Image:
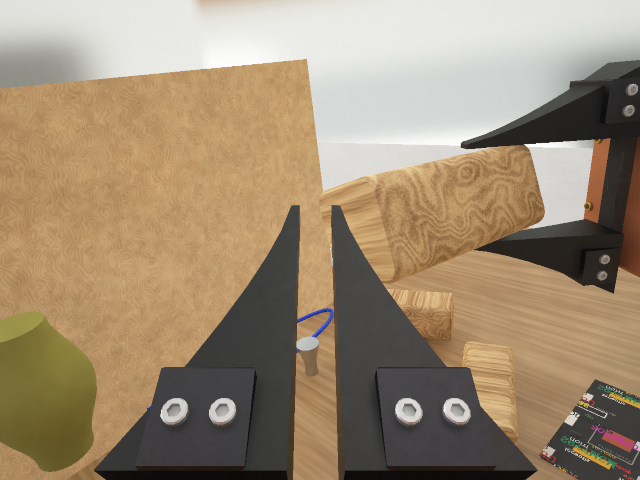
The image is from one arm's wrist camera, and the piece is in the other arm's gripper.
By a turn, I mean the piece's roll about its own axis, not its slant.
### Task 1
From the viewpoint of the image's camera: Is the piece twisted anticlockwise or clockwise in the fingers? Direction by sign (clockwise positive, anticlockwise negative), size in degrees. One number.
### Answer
-20

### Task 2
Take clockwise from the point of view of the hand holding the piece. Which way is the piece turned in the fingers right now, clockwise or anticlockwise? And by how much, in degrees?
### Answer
Clockwise, 20 degrees

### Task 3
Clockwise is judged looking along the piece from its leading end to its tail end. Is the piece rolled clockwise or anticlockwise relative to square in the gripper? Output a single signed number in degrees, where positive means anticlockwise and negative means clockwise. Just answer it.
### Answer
+20

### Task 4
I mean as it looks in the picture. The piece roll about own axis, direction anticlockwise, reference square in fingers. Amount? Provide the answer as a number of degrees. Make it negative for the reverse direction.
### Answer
+20
